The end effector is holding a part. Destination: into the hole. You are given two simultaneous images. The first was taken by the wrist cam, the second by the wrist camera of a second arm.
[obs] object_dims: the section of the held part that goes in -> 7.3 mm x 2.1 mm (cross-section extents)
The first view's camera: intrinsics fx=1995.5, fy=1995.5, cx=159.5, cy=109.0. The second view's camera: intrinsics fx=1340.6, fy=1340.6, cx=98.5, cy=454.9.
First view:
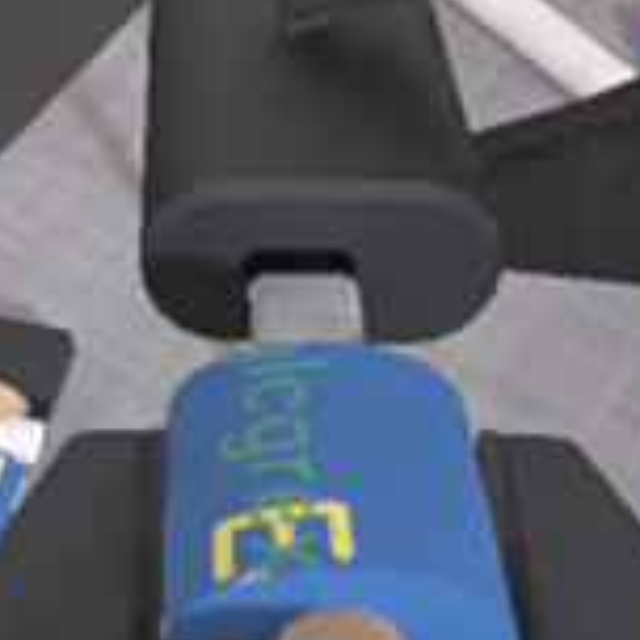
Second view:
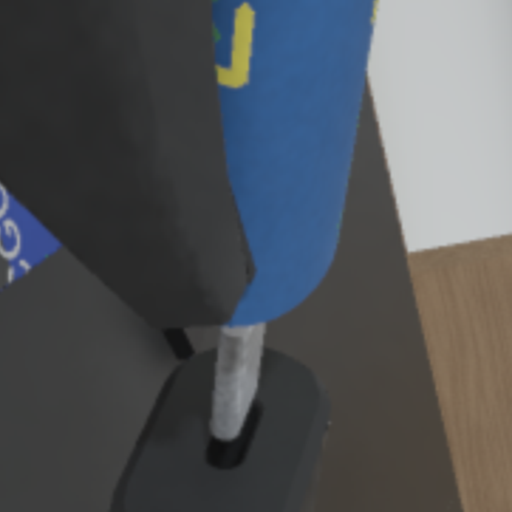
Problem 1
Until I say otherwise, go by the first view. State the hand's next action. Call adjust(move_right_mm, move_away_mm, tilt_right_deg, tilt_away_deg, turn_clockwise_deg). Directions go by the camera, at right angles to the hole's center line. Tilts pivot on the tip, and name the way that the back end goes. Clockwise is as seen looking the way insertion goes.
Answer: adjust(-0.3, -0.1, 0, 1, 0)
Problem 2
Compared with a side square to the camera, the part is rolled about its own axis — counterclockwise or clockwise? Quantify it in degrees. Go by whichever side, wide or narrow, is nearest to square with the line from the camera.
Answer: Clockwise, 7.0°
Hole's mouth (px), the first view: (297, 269)
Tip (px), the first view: (303, 288)
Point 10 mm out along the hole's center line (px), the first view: (305, 346)
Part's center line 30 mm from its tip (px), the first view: (331, 562)
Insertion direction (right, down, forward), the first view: [0.01, -0.43, 0.90]
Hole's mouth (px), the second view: (232, 430)
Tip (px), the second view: (233, 408)
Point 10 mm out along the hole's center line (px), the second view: (242, 329)
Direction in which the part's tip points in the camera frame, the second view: [-0.01, 0.70, 0.72]
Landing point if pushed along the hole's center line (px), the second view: (231, 432)
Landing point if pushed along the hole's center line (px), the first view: (301, 269)
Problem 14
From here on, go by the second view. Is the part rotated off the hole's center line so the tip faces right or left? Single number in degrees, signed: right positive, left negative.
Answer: -0.5
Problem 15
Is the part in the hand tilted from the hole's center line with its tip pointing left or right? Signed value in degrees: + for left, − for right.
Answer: 0.5
